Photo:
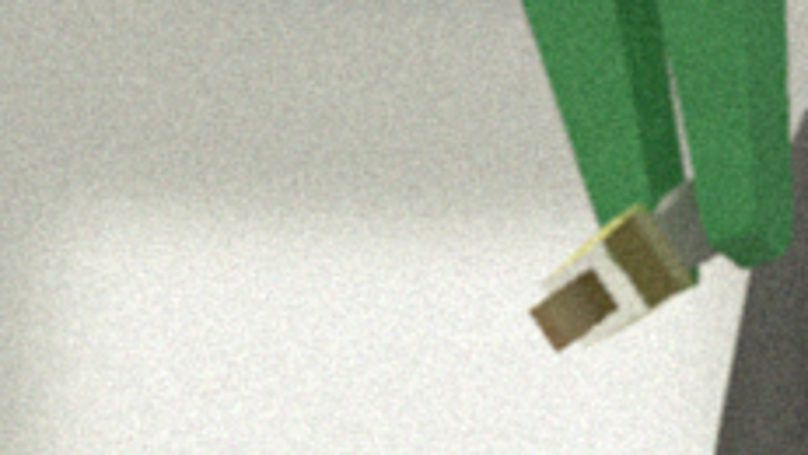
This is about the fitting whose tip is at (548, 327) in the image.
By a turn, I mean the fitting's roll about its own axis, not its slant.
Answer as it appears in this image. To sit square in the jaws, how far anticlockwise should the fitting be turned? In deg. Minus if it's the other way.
-12
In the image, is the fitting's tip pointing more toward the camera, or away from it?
Toward
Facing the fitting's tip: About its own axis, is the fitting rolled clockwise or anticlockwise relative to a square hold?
Anticlockwise
